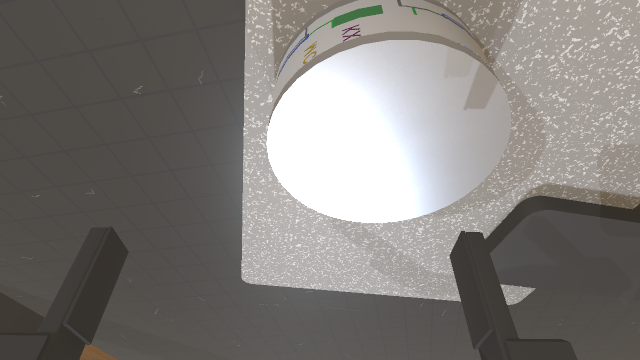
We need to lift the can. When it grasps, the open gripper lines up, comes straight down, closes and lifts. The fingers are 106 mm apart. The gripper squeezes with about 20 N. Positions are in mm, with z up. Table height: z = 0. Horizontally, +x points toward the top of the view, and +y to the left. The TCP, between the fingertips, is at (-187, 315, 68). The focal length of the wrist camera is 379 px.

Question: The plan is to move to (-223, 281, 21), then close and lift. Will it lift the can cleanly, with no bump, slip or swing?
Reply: No.

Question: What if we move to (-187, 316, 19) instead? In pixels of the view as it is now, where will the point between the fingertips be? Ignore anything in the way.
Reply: (295, 140)

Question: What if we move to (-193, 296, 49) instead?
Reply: (344, 208)

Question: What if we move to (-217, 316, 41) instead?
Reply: (295, 227)

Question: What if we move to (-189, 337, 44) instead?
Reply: (232, 190)

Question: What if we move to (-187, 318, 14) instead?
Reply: (289, 132)

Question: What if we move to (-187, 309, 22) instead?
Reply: (310, 144)

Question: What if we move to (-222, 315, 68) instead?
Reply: (293, 293)

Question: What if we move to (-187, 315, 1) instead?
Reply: (299, 113)
